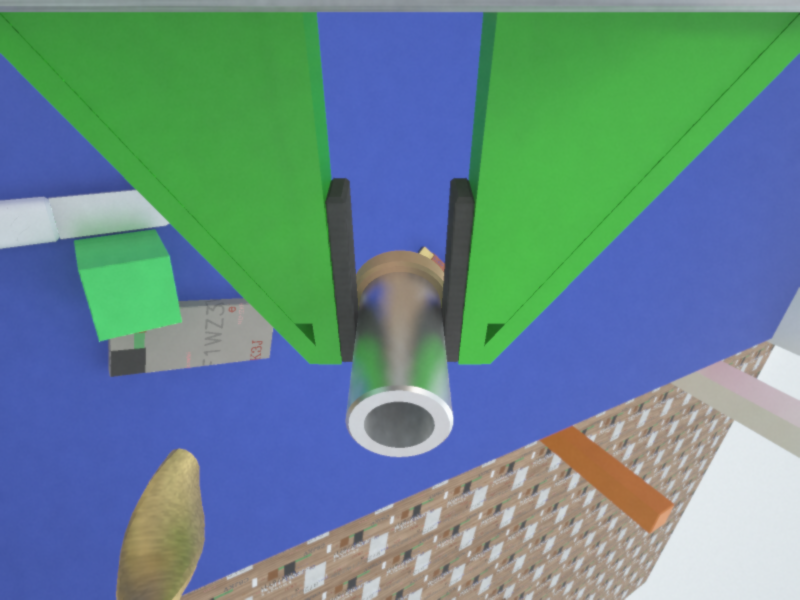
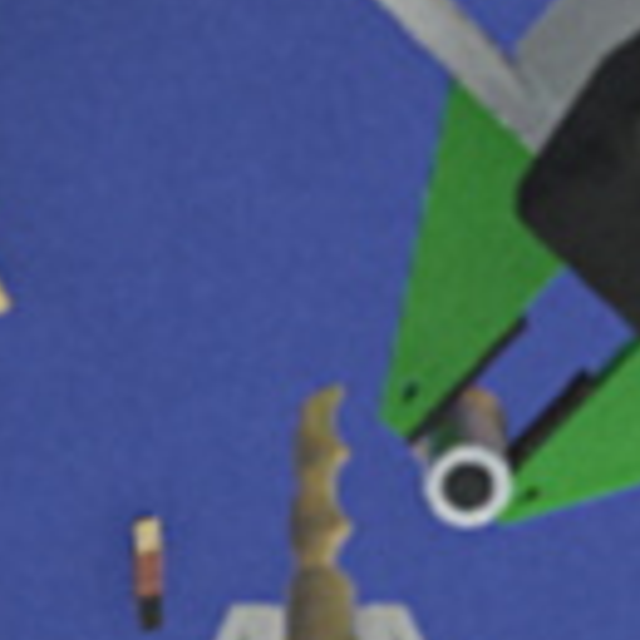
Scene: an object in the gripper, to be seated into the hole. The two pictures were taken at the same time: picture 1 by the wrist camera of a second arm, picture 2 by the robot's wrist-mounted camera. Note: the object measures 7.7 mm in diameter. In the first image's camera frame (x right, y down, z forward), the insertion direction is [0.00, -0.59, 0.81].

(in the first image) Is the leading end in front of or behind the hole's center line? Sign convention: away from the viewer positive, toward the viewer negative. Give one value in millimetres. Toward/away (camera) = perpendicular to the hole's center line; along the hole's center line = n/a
10.3
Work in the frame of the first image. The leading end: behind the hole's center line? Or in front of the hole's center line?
Behind
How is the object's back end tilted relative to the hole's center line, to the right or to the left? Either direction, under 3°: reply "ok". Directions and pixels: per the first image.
Right
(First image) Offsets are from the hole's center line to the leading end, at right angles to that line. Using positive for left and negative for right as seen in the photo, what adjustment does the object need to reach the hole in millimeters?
-23.0 mm
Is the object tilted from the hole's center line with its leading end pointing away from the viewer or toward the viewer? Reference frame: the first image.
Toward
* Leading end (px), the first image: (183, 466)
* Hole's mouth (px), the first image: (399, 425)
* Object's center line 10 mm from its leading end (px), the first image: (160, 558)
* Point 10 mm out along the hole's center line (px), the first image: (398, 507)
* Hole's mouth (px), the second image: (468, 486)
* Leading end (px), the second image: (321, 403)
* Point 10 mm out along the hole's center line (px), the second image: (472, 512)
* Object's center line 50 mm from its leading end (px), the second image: (320, 596)
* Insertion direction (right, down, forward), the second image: [-0.06, -0.44, 0.90]
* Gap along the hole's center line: 2.9 mm
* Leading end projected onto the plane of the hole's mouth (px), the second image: (321, 396)
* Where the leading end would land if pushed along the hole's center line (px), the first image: (192, 445)
